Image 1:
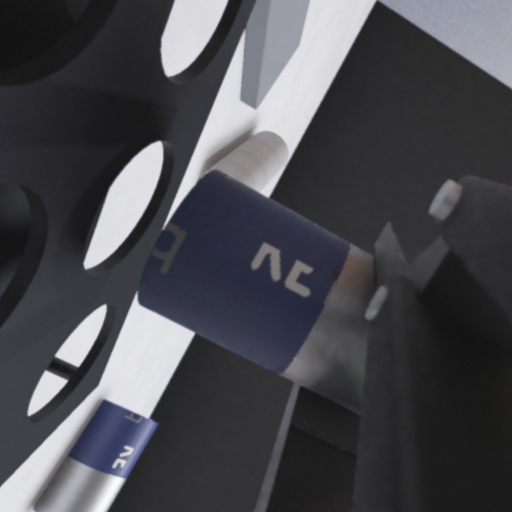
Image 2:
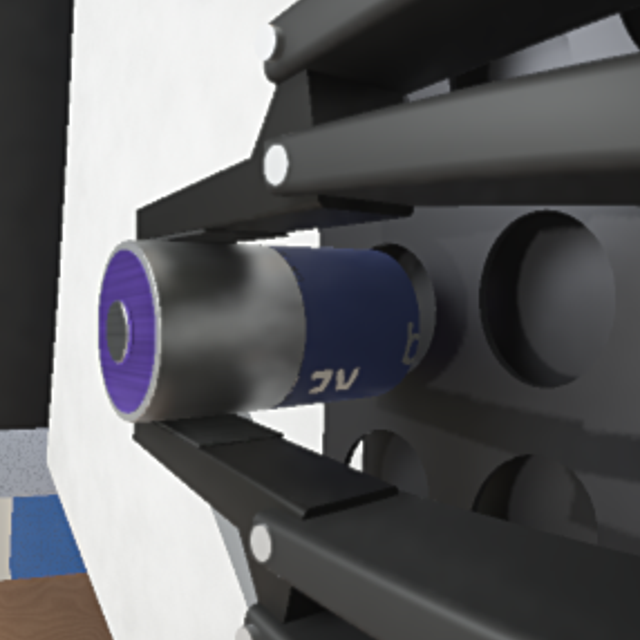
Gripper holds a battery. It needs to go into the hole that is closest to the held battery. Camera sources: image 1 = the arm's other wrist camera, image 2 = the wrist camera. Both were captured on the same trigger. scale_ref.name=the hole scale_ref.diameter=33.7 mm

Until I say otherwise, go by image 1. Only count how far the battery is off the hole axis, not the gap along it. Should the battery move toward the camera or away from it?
away
